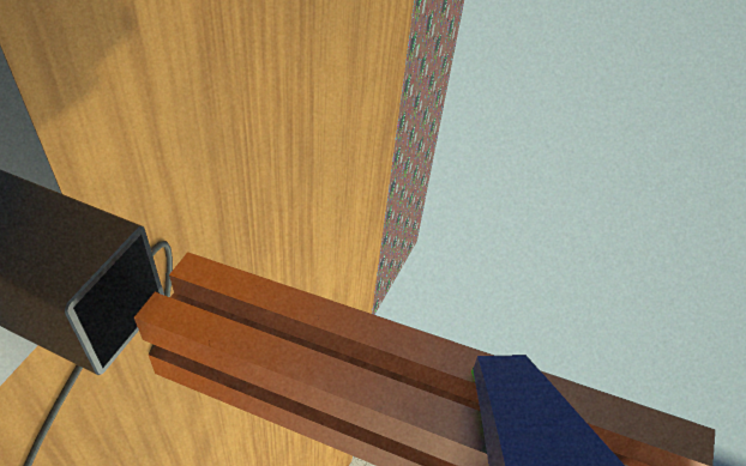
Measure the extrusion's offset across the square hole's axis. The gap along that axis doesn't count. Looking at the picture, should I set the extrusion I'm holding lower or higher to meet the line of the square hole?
lower
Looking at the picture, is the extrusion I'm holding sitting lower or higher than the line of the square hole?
higher
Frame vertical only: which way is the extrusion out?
Toward the top
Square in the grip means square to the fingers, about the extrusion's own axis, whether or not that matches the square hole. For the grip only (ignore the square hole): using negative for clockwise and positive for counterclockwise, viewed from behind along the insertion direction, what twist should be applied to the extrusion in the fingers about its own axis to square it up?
-9°
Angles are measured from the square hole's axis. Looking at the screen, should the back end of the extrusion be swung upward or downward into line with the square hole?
downward
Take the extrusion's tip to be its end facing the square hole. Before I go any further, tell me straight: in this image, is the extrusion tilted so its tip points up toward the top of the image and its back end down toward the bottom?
No
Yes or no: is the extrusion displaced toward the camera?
No
